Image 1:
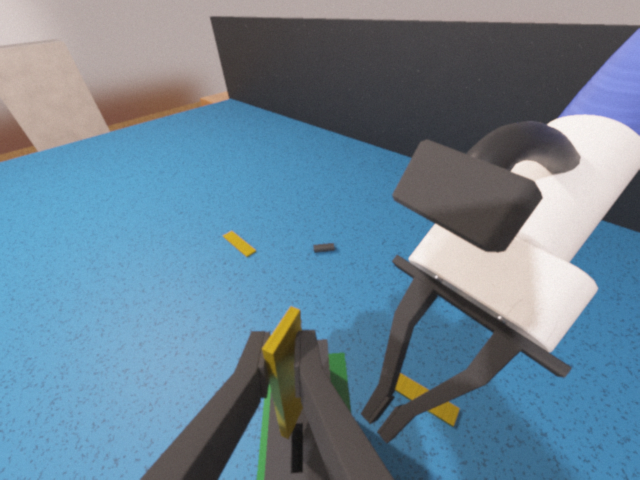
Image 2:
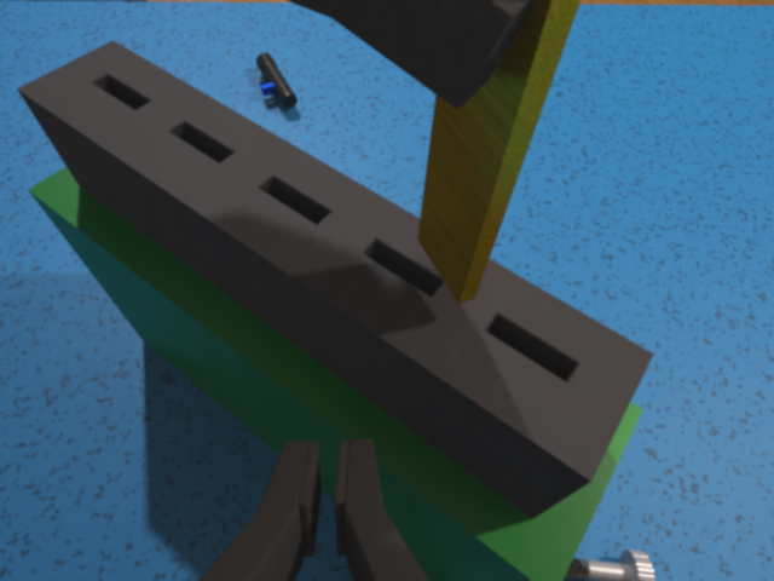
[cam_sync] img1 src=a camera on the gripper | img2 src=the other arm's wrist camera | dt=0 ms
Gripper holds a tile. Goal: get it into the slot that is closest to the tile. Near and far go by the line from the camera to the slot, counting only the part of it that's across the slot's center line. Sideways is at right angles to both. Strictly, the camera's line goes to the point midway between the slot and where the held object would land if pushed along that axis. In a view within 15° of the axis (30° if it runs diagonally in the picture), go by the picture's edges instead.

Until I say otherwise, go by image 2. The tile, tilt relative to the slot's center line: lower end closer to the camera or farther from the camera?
Farther

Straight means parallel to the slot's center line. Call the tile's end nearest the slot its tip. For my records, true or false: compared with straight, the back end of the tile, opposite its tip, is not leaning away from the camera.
True
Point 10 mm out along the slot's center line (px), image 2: [405, 239]

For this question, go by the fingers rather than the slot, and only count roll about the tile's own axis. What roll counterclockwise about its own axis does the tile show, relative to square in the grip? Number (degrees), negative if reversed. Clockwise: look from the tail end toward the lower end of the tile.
-26
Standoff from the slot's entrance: 7.0 mm
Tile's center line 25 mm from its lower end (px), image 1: [291, 395]

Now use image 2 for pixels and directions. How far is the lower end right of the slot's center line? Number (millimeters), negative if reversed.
9.5

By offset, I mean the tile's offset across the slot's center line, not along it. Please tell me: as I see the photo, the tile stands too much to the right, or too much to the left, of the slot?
Too much to the right

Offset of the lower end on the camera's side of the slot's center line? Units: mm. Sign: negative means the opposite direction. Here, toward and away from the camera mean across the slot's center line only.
3.7

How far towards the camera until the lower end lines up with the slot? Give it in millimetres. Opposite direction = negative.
-3.7
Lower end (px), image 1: [294, 418]
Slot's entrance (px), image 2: [402, 266]
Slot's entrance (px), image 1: [297, 446]

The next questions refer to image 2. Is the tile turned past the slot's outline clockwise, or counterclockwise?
clockwise

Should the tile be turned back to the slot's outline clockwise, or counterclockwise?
counterclockwise
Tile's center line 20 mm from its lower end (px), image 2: [458, 210]
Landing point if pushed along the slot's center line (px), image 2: [441, 286]
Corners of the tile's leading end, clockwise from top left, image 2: [417, 239], [433, 233], [475, 298], [458, 305]
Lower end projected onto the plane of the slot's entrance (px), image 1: [295, 423]
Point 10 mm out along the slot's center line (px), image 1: [295, 440]
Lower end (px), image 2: [445, 268]
